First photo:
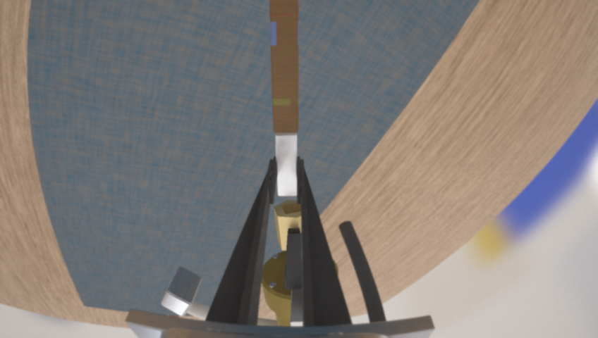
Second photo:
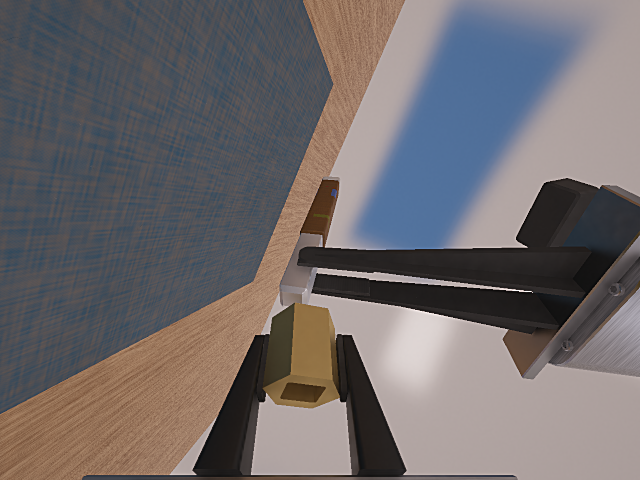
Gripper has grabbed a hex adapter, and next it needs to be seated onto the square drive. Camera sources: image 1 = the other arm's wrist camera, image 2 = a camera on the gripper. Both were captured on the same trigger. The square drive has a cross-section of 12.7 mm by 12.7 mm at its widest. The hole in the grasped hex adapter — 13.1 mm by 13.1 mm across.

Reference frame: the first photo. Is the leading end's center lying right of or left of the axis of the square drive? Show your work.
Leading end at (292, 208), square drive at (287, 192)
Gap along the axis ≈ 8.1 mm
Pushed straight on, it lands at (292, 198)
Its miss has a component of 4.6 px right
Scale that way ≈ 1.5 px/mm
Offset = 4.6 / 1.5 = 3.1 mm
Answer: Right

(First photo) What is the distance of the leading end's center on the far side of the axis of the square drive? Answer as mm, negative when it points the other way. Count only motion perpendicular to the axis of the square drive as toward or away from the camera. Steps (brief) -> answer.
The first photo: leading end at (292, 208), square drive at (287, 192)
The second photo: leading end at (304, 322), square drive at (292, 300)
Let g be the gap along the axis, d the offset away from the first photo's camera, and s the offset to the right in the first photo
s ≈ 3.0 mm
In the first photo it looks 10.8 mm out along the axis: 0.8 g - 0.6 d + 0.01 s = 10.8
In the second photo it looks 7.6 mm across the axis (right is positive): -0.97 d + 0.23 s = 7.6
Solving: g = 8.1 mm, d = -7.1 mm
Answer: -7.1

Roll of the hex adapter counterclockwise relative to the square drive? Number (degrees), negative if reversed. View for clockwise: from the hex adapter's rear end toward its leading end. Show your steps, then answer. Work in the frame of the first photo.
Across its leading end, its midline runs from (275, 211) to (308, 204)
Matched to the square drive, that would run from (275, 209) to (309, 206)
So it's rolled about 16° clockwise
Answer: -16

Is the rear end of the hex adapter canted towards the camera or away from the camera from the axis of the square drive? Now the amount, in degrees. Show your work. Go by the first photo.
Leading end at (292, 208)
10 mm back along its center line: (293, 220)
If it were straight, that would be at (292, 218)
The difference has a component of 1.8 px towards the camera
At about 0.97 px/mm, that's 1.8 / 0.97 = 1.9 mm
Its rear end leans asin(1.9 / 10) = 11° that way, so its leading end points away from the camera
Answer: Towards, 11 deg

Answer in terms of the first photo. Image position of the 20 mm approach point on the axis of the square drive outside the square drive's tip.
(288, 214)

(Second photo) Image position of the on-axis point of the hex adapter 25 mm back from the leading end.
(302, 384)

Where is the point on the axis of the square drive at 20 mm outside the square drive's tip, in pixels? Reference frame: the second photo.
(279, 338)

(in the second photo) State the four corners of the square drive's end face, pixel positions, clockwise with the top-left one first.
(280, 289), (303, 293), (303, 310), (281, 306)

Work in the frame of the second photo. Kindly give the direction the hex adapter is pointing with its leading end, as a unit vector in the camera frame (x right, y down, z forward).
[0.00, -0.62, 0.79]

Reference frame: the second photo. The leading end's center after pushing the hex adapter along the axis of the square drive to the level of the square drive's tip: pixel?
(307, 307)

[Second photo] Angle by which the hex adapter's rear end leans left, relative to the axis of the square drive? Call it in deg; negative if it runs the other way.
-12
